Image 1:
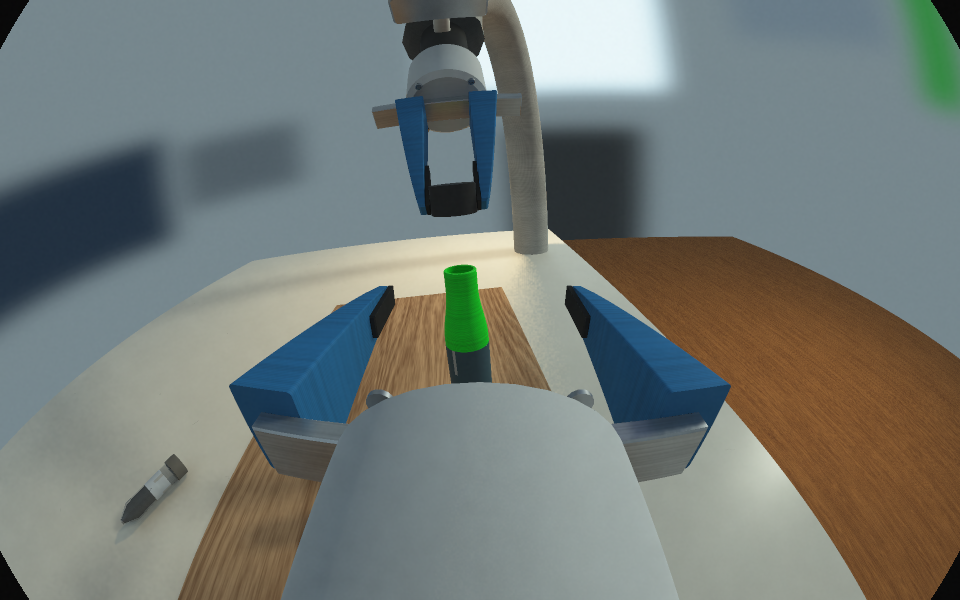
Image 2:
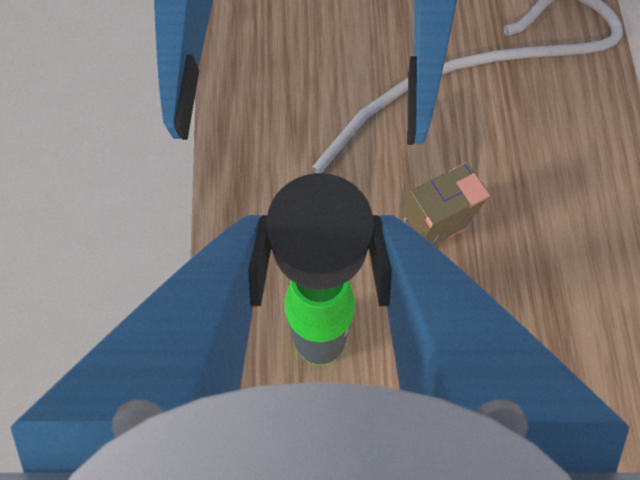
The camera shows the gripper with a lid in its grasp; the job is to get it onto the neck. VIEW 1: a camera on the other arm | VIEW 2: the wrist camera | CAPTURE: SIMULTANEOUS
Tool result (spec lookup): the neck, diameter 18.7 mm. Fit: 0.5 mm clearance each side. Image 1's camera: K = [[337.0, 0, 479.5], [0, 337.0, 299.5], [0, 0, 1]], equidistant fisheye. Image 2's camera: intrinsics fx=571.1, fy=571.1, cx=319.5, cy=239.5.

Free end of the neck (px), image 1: (459, 269)
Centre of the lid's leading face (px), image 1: (454, 213)
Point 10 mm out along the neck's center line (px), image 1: (458, 252)
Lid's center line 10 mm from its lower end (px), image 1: (452, 194)
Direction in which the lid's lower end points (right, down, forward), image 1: [0.07, 0.92, 0.38]
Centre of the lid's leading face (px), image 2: (320, 243)
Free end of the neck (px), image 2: (319, 277)
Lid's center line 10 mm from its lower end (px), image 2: (320, 230)
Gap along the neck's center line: 32 mm
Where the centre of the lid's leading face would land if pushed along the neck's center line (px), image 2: (320, 274)
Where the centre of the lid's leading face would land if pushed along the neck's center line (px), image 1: (459, 269)
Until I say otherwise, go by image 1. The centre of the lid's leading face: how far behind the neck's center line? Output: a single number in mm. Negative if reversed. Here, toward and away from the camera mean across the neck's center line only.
-1
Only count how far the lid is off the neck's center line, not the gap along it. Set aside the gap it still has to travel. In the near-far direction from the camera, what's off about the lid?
It's too near the camera.
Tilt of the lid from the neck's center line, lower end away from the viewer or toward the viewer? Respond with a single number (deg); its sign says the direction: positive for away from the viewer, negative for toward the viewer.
0
